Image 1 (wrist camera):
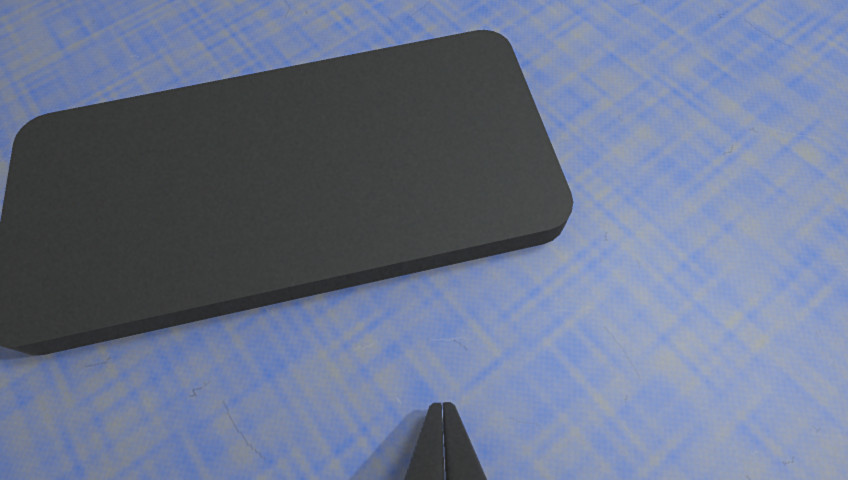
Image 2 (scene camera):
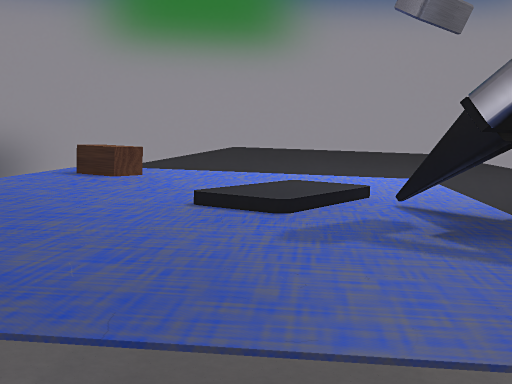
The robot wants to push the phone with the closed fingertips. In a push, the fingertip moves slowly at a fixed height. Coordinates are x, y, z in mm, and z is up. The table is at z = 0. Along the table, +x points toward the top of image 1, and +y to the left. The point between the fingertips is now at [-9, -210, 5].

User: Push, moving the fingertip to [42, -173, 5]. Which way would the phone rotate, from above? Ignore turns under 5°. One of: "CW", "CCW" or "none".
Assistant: none

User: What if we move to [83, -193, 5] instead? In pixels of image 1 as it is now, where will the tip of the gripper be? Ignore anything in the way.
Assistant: [384, 108]
